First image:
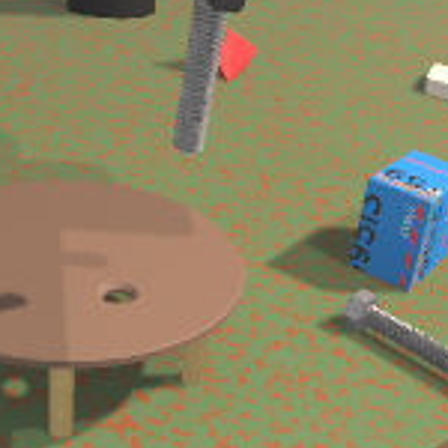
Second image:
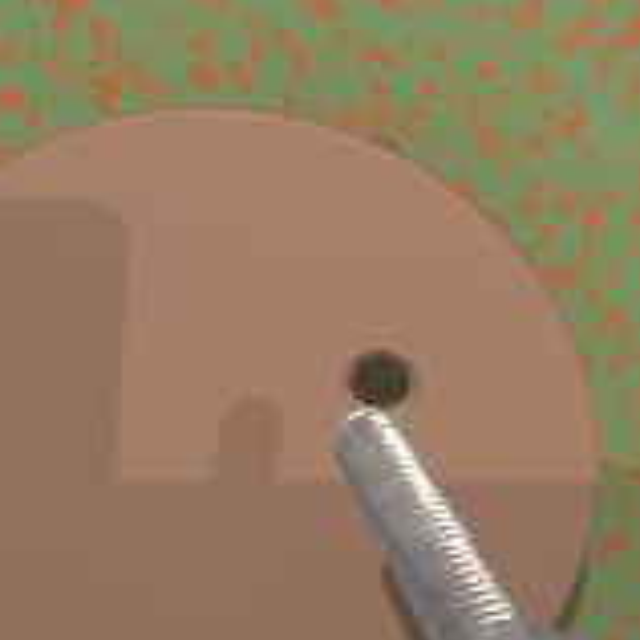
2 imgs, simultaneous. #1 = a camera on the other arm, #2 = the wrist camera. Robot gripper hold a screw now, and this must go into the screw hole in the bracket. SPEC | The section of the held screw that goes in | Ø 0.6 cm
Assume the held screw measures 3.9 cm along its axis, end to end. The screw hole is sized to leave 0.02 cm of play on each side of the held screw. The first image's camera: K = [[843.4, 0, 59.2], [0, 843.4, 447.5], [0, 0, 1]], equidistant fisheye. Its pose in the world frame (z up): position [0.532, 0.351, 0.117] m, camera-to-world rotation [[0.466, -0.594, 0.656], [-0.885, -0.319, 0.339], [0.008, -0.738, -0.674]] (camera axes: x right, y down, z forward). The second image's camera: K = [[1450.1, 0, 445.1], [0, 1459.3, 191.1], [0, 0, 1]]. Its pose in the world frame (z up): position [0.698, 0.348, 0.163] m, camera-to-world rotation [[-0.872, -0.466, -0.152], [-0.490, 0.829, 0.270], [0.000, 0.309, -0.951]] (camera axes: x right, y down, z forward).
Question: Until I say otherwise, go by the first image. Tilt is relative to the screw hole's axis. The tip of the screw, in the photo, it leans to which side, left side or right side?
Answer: left
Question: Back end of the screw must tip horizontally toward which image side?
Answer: Left
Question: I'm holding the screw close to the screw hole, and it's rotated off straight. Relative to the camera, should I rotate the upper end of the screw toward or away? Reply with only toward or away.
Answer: away
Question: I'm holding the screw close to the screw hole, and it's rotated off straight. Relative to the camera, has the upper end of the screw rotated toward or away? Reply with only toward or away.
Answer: toward
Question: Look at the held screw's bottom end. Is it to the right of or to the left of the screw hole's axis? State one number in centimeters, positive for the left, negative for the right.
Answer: -1.18
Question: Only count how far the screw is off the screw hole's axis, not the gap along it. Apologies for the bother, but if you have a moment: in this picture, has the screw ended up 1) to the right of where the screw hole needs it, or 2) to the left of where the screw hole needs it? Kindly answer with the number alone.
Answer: 1
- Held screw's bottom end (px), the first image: (187, 145)
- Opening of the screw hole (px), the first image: (117, 292)
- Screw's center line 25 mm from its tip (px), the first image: (206, 35)
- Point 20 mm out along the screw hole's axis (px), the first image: (122, 207)
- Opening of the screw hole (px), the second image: (379, 388)
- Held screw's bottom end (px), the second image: (367, 439)
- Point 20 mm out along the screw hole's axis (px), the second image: (370, 483)
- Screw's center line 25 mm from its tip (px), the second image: (464, 608)
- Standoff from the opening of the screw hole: 3.38 cm
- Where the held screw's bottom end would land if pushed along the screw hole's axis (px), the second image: (384, 283)
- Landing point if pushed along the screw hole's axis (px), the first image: (173, 294)
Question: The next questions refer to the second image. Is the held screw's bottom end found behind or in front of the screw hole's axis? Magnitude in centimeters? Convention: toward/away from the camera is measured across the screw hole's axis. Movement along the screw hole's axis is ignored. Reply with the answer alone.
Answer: In front, 1.18 cm
